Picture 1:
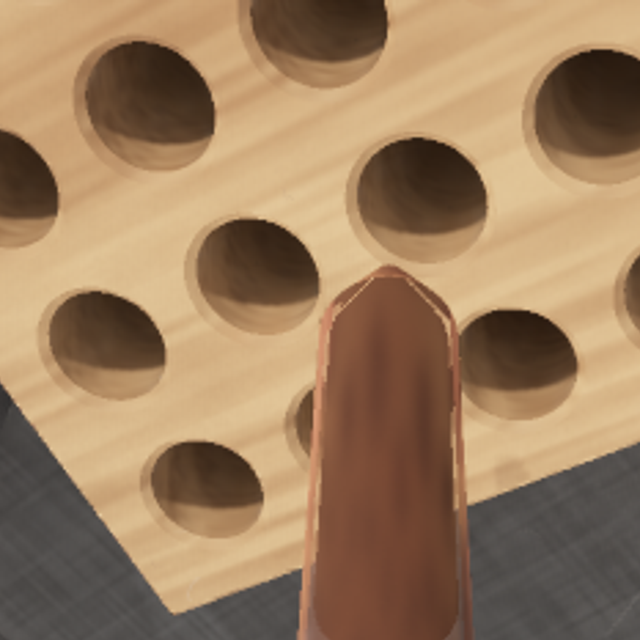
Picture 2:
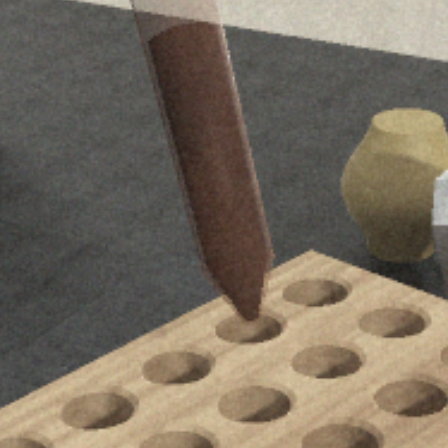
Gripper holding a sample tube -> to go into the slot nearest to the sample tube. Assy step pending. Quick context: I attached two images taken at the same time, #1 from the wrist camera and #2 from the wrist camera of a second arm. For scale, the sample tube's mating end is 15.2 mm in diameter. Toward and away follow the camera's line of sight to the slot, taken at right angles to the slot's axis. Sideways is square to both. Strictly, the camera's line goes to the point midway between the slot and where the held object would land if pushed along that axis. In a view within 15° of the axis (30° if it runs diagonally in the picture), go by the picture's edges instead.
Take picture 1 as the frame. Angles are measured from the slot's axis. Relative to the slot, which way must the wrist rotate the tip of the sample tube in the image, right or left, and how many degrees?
Right, 10.6 degrees

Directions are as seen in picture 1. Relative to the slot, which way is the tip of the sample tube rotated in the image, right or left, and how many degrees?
Left, 10.6 degrees

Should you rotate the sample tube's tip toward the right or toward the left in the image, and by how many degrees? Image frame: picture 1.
Toward the right, 10.6°
